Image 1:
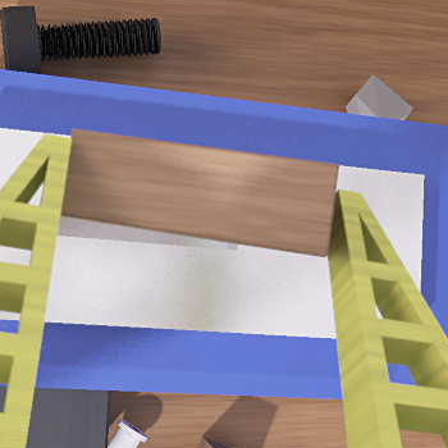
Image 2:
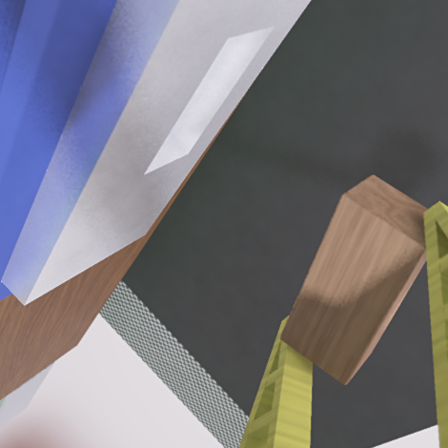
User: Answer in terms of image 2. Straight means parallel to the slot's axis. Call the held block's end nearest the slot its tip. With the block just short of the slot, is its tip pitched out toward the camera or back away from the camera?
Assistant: Back away from the camera
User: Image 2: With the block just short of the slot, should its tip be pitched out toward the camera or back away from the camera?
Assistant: Out toward the camera
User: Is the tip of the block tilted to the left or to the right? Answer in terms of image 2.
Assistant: The tip is tilted to the left.
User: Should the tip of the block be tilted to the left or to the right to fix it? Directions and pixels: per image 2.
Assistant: The tip should be tilted to the right.
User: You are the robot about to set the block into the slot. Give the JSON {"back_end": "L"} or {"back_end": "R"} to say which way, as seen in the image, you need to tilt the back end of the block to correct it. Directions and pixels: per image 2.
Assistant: {"back_end": "L"}
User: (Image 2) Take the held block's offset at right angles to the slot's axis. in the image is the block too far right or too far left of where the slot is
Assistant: too far left
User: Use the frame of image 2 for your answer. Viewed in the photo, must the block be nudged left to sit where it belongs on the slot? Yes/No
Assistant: No
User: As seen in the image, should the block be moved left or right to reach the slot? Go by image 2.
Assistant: Right
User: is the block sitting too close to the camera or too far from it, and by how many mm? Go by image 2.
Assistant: too far from the camera, 3 mm
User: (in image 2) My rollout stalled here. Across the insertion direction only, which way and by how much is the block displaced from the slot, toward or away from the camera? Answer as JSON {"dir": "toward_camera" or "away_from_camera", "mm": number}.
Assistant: {"dir": "away_from_camera", "mm": 3}
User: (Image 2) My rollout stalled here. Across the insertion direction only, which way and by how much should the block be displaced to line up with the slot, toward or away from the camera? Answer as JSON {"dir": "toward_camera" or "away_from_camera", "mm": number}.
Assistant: {"dir": "toward_camera", "mm": 3}
